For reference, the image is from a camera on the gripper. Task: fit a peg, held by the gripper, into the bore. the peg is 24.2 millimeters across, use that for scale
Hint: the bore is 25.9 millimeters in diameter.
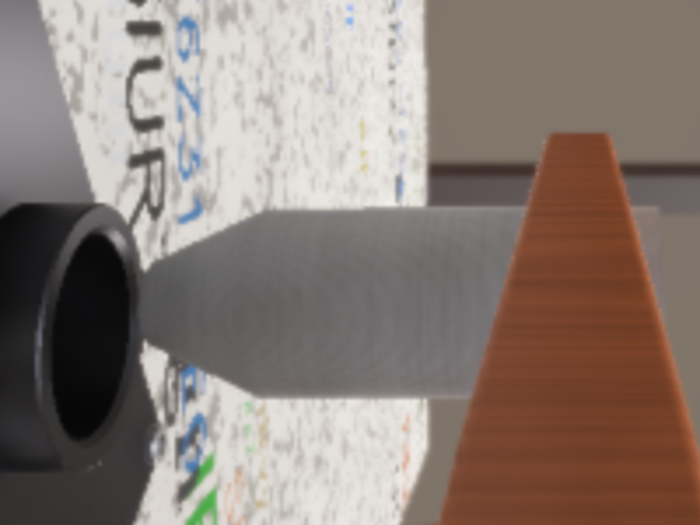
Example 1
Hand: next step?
Shift the peg 4.0 mm toward the bottom of the picture and 0.9 mm nearer to the camera. Then push it straight in.
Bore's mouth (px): (98,334)
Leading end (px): (154,302)
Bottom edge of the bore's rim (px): (90,439)
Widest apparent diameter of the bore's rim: 208 px
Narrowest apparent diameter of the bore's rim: 80 px
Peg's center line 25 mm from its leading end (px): (347,301)
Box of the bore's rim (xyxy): [54, 232, 136, 440]
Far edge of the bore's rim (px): (135,333)
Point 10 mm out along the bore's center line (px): (176,334)
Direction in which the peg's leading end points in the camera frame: [-1.00, 0.00, 0.01]
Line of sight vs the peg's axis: 70°
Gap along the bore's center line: 6.5 mm
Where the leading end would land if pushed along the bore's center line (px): (104,302)
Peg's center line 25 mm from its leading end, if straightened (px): (347,301)
